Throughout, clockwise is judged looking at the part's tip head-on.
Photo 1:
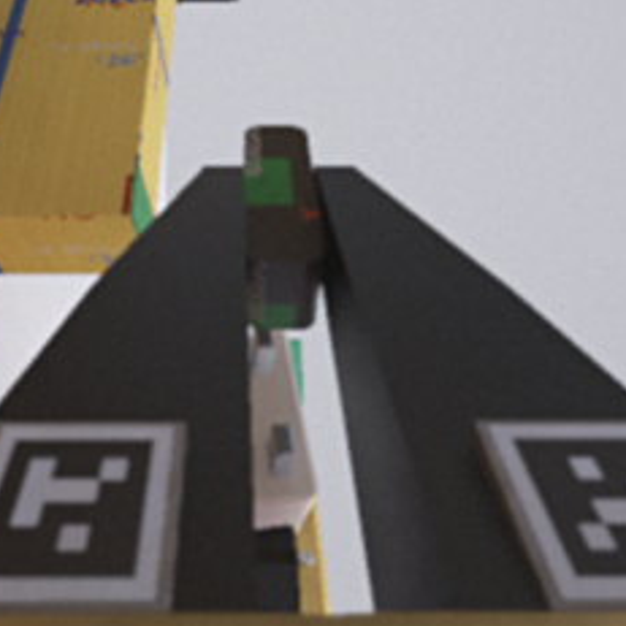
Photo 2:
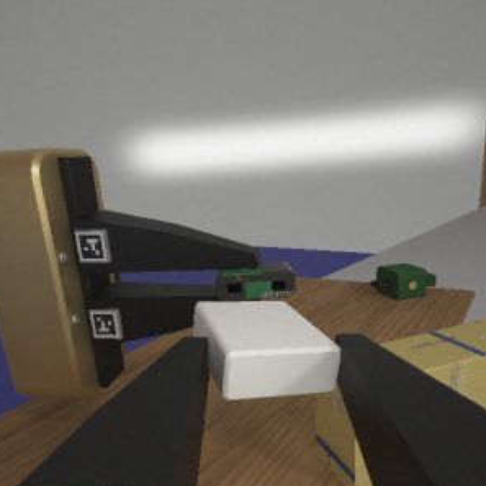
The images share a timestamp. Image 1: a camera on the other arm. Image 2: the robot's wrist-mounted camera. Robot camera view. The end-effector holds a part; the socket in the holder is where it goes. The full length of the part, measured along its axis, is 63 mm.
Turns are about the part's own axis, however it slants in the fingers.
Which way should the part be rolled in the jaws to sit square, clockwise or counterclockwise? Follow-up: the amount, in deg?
Clockwise, 7 deg
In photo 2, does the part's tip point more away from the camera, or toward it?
Away
